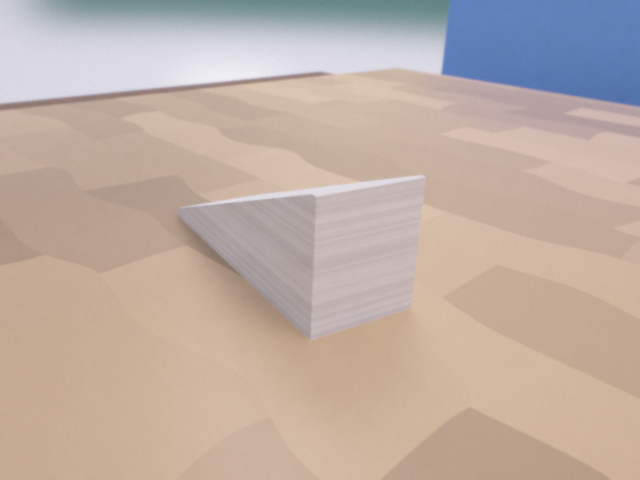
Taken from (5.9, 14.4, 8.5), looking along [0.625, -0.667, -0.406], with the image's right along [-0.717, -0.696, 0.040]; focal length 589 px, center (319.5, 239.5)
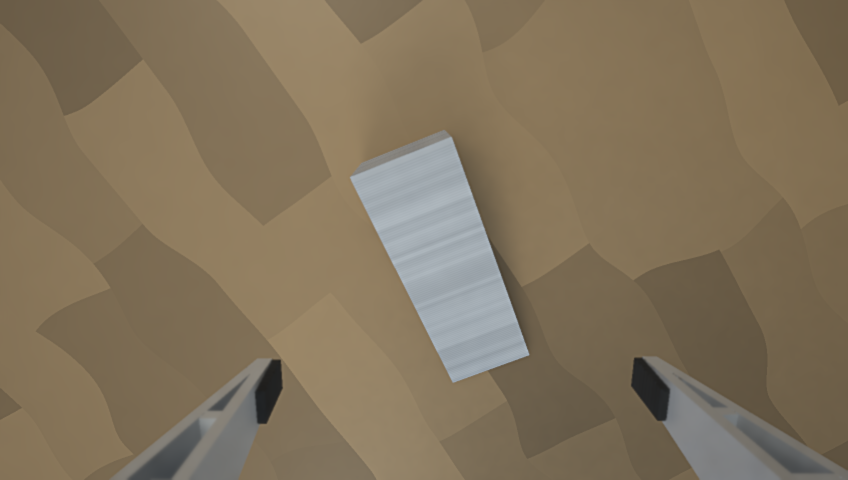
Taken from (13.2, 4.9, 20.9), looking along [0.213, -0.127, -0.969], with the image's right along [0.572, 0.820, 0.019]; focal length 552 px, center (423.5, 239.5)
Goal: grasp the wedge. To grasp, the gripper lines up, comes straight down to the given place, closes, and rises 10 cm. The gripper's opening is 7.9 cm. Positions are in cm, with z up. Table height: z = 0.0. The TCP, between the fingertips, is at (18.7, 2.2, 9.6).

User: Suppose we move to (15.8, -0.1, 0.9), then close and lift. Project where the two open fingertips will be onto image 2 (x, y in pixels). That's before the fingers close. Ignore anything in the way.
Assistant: (238, 235) and (450, 235)

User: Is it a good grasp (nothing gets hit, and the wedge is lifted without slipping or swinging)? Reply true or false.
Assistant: false
